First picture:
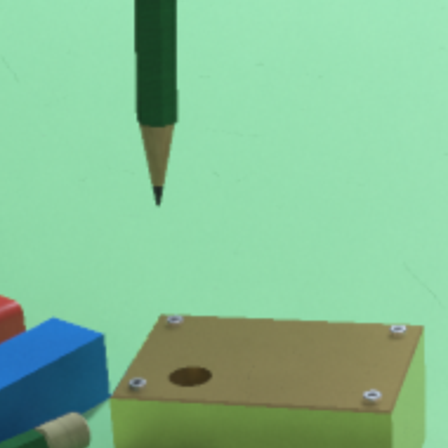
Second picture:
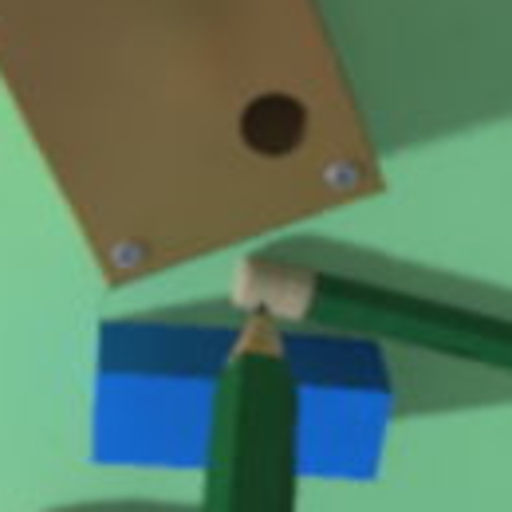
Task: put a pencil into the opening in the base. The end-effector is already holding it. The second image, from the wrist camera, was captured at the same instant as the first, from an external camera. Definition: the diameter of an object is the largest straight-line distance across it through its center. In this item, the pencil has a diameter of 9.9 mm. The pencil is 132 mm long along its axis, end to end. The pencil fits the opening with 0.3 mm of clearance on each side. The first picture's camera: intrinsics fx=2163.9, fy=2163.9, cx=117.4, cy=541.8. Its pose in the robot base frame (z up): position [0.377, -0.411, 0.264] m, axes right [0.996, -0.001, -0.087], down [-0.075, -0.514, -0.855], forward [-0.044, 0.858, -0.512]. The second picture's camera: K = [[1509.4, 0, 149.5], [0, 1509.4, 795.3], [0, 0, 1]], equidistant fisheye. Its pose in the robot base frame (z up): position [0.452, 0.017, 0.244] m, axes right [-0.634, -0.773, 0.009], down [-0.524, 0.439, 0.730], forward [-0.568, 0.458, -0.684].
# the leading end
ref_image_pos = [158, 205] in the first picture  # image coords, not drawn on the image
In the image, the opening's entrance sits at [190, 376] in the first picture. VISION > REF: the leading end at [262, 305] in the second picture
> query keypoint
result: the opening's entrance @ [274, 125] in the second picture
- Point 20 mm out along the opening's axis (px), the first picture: [184, 300]
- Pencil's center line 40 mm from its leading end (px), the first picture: [155, 34]
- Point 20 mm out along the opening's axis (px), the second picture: [286, 177]
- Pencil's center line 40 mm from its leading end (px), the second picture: [250, 481]
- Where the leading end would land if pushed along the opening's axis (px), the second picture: [243, 180]
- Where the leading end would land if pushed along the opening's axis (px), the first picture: [171, 361]
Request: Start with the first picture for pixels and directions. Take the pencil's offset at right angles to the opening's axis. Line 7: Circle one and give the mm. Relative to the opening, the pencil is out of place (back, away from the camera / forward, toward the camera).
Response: Back, away from the camera, 9.2 mm
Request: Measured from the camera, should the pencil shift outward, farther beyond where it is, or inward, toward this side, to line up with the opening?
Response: Inward
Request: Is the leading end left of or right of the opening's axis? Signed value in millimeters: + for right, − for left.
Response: -4.3
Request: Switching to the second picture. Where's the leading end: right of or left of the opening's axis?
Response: Left
